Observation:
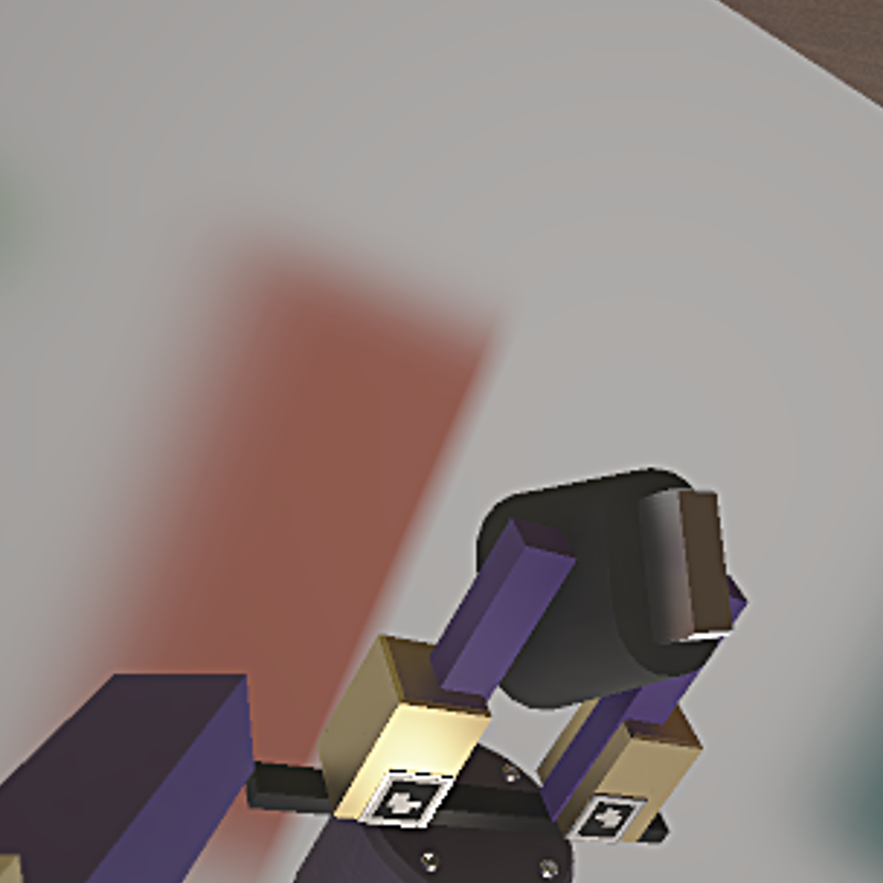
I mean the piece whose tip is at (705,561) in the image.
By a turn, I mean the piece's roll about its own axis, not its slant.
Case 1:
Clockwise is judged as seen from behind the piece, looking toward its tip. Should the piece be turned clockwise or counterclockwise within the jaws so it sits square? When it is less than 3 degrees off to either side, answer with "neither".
Counterclockwise
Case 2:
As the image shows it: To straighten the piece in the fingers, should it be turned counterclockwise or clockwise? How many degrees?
12.7 degrees clockwise
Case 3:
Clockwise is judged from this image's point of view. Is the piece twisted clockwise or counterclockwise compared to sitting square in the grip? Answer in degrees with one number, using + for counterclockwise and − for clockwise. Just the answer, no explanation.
12.7
